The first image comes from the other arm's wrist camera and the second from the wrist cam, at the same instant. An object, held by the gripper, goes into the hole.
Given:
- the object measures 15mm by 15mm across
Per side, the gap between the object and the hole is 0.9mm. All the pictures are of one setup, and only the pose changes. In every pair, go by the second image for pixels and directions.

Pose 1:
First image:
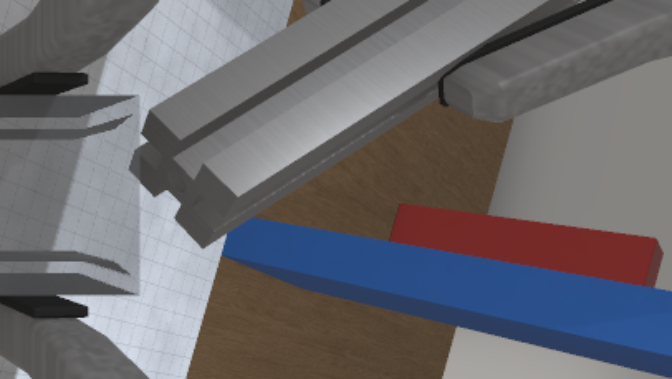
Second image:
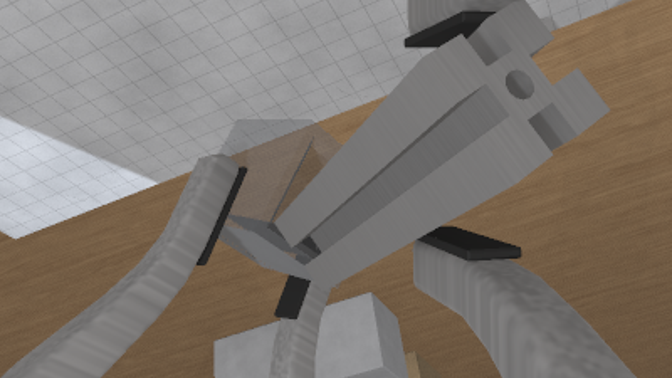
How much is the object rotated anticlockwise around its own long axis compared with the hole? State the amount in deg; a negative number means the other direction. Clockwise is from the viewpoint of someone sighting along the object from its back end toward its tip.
-31
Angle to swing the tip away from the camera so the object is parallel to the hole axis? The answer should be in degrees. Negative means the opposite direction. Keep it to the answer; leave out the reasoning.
-26
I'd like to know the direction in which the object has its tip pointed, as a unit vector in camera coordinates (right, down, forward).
[-0.30, 0.34, 0.89]

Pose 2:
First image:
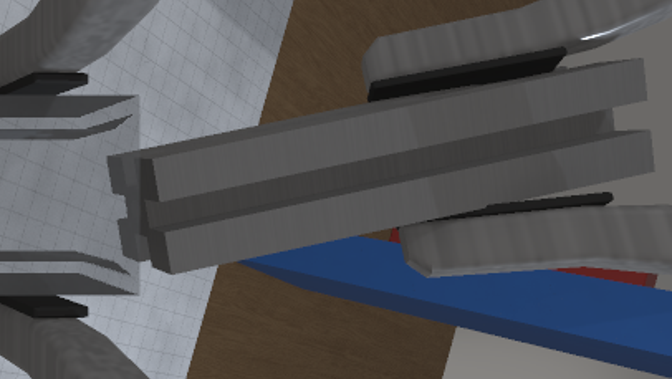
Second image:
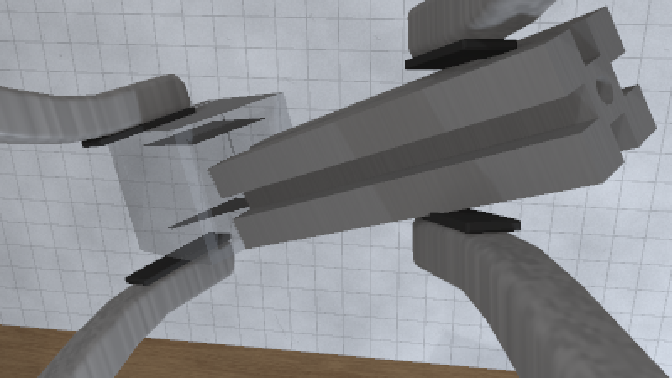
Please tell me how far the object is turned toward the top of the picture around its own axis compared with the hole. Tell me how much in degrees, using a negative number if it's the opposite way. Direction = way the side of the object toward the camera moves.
-5
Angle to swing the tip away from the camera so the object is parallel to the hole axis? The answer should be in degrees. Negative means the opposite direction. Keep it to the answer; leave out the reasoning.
-3
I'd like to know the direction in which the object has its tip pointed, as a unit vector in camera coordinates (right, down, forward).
[-0.63, 0.21, 0.75]

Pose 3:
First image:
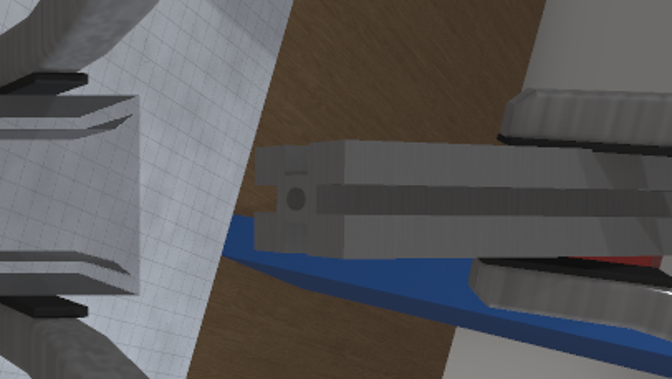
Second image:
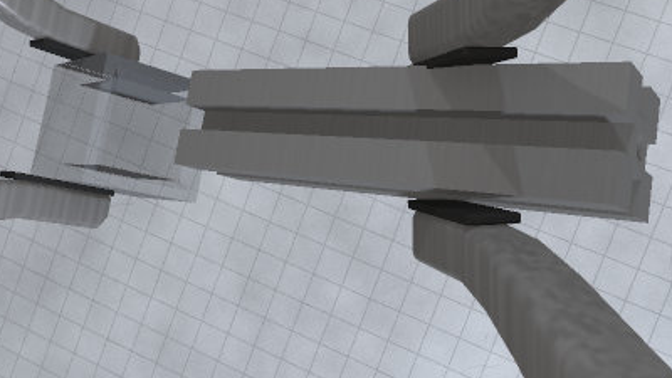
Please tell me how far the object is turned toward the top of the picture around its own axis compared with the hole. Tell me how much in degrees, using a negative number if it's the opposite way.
0
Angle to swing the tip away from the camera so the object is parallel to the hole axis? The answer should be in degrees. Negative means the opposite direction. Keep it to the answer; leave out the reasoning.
12
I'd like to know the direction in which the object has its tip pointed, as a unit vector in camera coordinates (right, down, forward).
[-0.81, -0.05, 0.58]

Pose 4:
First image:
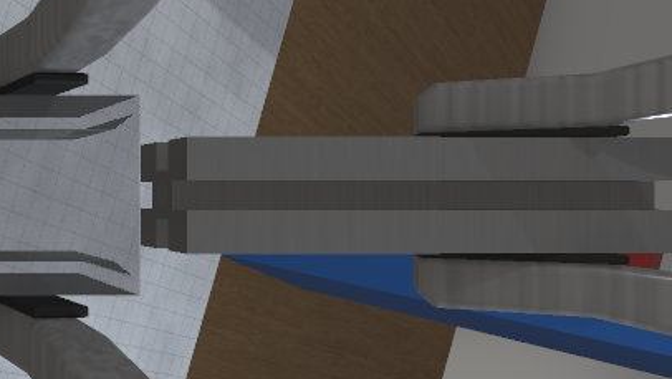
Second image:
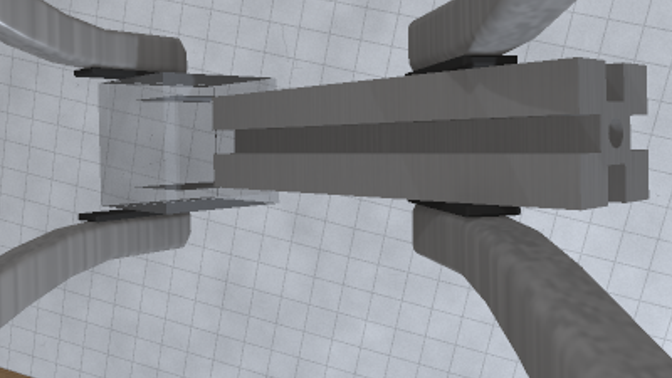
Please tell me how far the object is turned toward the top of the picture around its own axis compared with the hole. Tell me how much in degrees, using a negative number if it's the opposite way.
0
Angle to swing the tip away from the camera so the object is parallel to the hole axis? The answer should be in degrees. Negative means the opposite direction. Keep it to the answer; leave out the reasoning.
0
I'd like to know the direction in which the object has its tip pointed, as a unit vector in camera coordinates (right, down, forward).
[-0.68, 0.01, 0.74]

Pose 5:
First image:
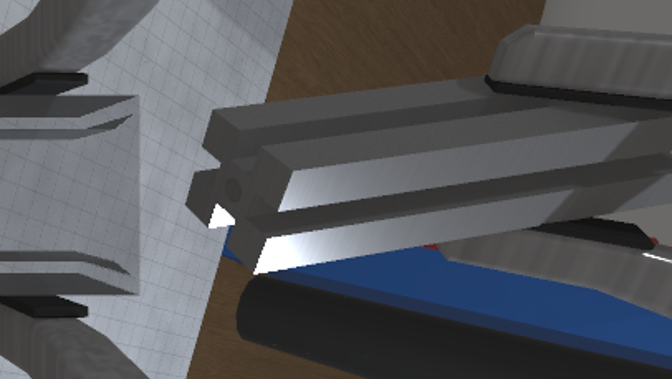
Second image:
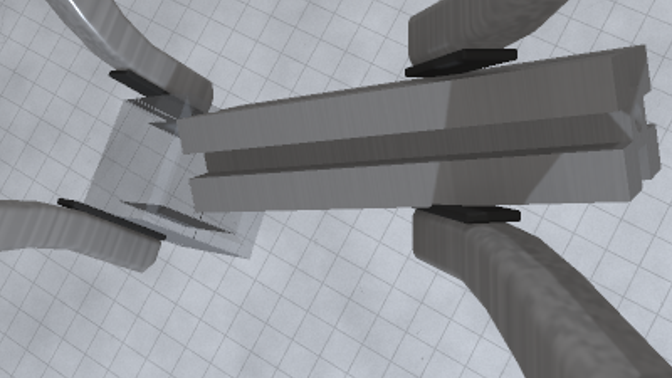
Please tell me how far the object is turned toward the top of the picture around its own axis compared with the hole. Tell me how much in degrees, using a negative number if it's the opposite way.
-35
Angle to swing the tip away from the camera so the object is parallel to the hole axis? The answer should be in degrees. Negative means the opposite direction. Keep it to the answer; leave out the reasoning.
11
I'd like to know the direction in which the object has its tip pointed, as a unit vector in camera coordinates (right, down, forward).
[-0.80, 0.07, 0.60]

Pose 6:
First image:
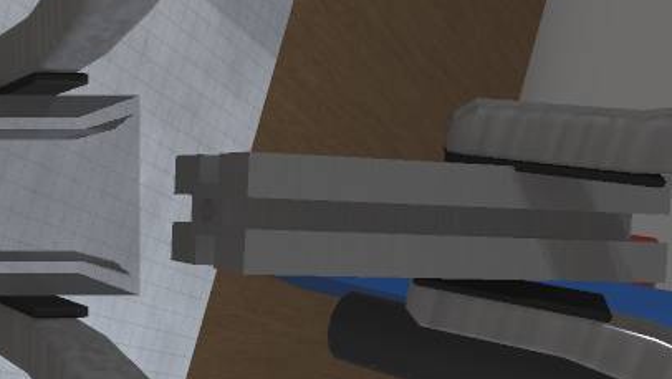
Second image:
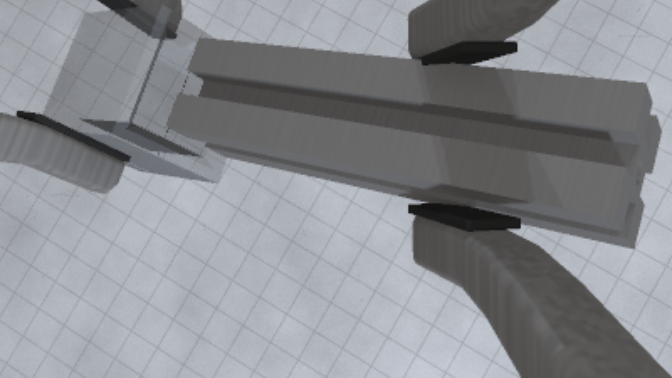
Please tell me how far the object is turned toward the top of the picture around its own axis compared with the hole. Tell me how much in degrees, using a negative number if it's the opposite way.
-1
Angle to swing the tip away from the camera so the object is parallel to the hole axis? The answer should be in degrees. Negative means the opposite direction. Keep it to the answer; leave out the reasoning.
8
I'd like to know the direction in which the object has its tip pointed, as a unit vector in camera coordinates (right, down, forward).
[-0.82, -0.16, 0.55]
